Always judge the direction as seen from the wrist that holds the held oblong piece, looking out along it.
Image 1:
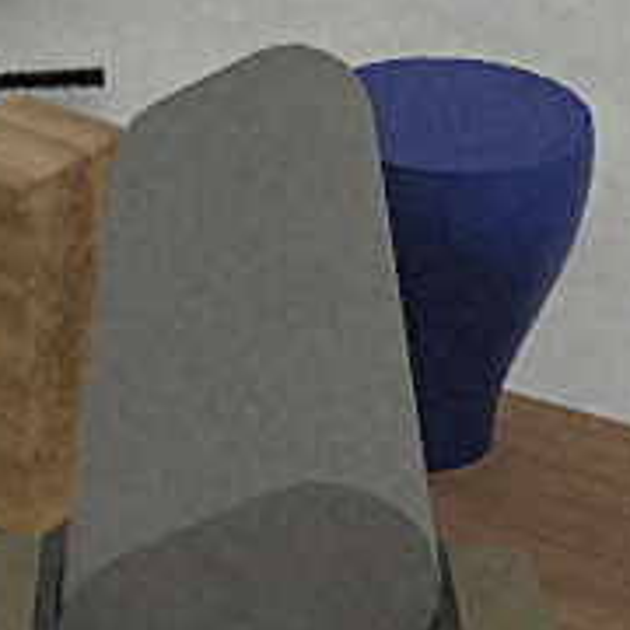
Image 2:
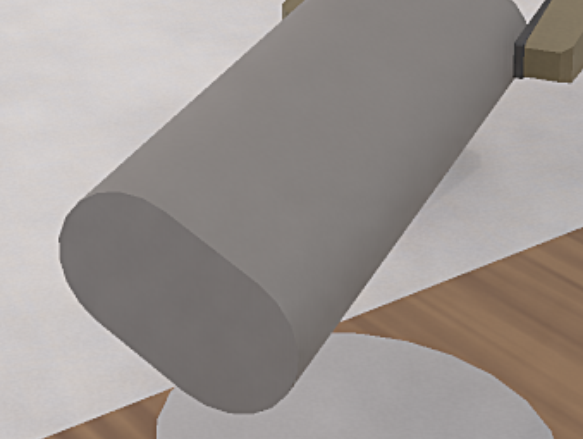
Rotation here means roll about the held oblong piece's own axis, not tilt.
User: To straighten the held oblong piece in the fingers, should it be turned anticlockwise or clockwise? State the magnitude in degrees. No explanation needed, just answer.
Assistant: 29 deg clockwise
